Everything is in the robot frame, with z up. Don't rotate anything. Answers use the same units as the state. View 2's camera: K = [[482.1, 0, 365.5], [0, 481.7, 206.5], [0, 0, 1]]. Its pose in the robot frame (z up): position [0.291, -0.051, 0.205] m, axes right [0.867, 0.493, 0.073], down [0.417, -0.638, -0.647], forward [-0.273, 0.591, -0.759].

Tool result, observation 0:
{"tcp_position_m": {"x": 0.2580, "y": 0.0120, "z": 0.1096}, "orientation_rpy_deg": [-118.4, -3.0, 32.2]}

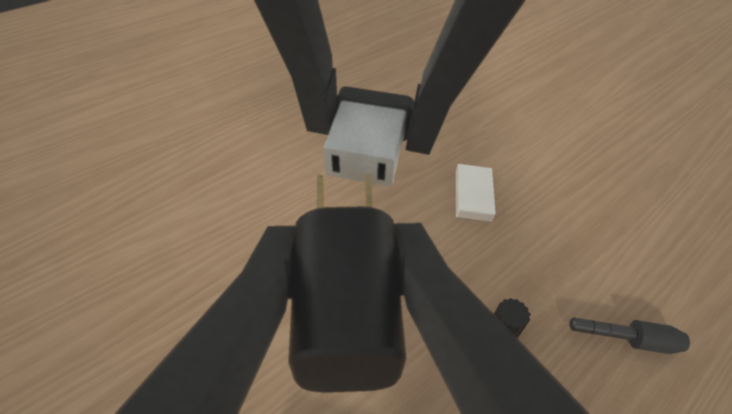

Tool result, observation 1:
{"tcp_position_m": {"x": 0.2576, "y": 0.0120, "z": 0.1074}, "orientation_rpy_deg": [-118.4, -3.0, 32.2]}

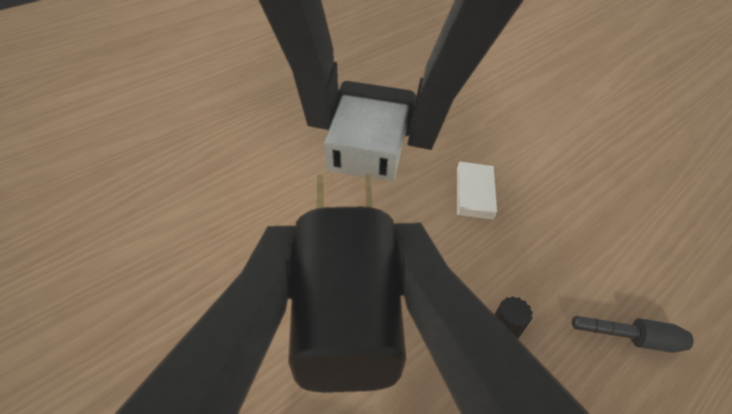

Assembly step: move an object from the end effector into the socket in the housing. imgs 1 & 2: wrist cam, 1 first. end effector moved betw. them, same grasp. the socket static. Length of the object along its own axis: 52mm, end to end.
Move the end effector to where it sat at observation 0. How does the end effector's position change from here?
{"x": 0.0004, "y": 0.0000, "z": 0.0022}
